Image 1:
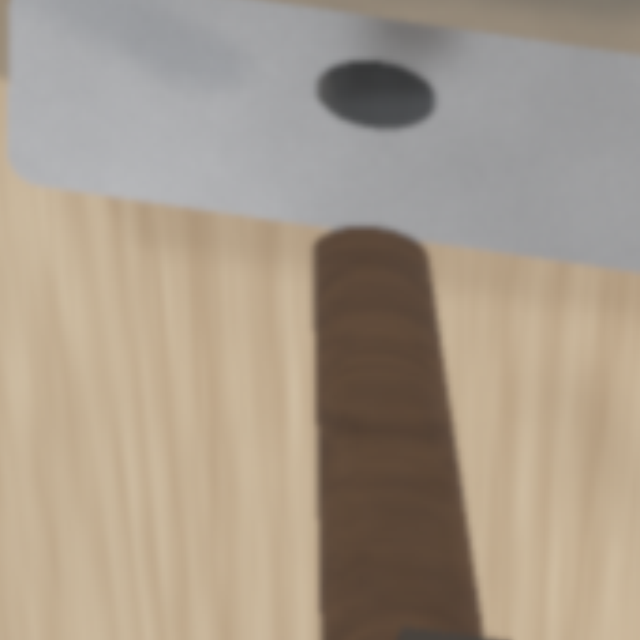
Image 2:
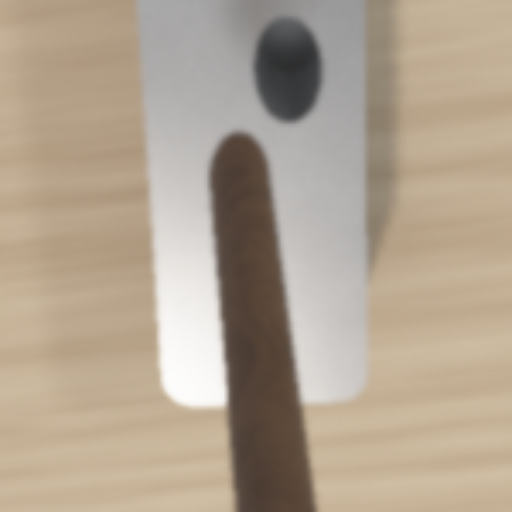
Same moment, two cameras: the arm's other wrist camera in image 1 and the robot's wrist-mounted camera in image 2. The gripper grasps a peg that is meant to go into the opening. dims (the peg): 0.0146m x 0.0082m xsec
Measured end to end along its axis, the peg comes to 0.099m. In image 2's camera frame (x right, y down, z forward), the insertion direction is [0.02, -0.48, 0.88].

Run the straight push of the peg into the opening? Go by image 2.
No. Swing the peg's back end 5.3 degrees left and 5.5 degrees closer to the camera, pivoting on its leading end. Shift the peg 5.9 mm right and 3.0 mm closer to the camera. Then push it straight in.
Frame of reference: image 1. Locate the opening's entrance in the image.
(376, 95)
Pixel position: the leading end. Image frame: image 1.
(370, 254)
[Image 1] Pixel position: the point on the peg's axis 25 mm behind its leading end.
(378, 352)
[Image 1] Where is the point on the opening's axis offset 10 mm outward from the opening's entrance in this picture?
(370, 127)
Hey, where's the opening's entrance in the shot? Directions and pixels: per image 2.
(288, 70)
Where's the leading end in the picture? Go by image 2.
(239, 178)
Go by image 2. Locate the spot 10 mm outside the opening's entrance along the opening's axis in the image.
(287, 96)
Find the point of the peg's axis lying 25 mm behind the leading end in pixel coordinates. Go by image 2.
(250, 284)
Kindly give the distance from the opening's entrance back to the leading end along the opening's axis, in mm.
32.0
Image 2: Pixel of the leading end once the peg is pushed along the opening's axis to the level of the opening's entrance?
(246, 87)
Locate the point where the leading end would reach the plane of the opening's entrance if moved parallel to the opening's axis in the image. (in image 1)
(388, 138)
